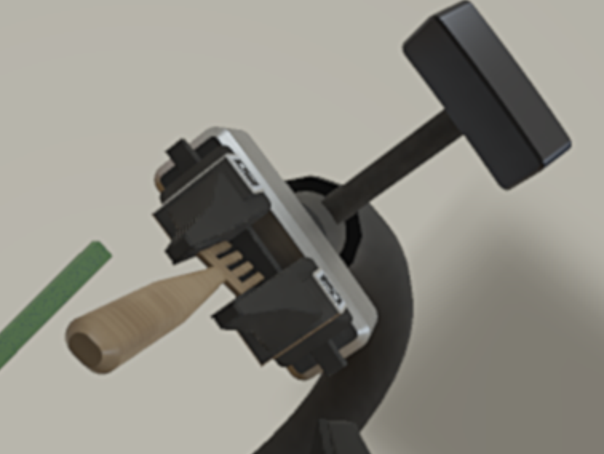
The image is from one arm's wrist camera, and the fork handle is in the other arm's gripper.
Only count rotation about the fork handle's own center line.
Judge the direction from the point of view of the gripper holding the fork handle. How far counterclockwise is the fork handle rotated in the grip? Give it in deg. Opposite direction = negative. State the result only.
-10
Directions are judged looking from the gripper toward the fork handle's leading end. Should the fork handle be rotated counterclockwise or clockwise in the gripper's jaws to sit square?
Counterclockwise
